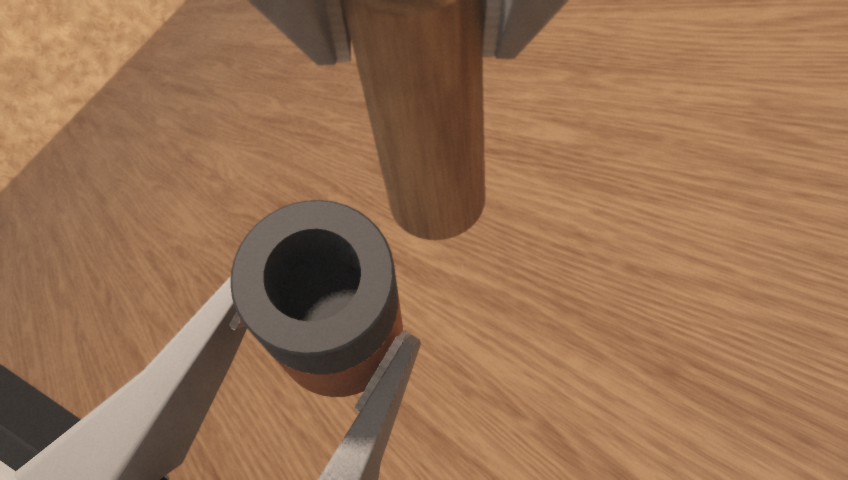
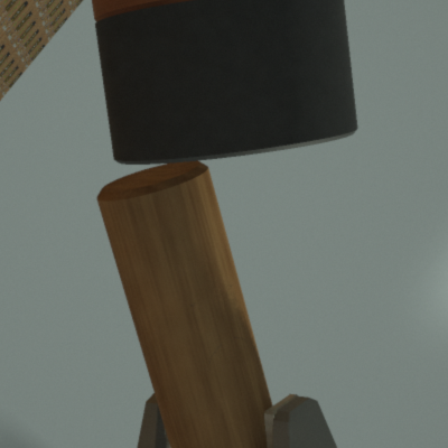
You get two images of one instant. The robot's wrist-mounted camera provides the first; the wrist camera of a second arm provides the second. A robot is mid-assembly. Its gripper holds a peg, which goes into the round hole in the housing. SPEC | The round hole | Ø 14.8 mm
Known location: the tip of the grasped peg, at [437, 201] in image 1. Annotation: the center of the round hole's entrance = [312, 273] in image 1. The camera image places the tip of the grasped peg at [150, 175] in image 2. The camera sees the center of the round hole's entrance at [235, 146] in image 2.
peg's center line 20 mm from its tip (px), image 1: [427, 118]
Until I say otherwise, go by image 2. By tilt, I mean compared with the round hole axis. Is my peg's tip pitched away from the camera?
No.
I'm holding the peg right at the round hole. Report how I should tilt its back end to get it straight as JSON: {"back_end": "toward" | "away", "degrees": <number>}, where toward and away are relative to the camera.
{"back_end": "toward", "degrees": 4}
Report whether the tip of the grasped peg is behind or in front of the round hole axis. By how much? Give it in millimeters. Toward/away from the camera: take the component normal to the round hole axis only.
19.3 mm behind
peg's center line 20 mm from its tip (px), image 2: [192, 321]
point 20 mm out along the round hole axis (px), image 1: [288, 223]
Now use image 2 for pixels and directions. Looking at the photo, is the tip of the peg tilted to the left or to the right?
To the left.
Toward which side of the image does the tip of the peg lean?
Left
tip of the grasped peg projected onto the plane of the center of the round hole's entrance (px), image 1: [437, 210]
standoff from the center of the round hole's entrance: 3.7 mm
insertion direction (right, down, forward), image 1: [0.01, 0.36, 0.93]
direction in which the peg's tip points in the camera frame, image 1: [0.08, 0.49, 0.87]
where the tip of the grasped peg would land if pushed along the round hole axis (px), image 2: [146, 146]
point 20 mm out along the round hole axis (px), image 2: [258, 334]
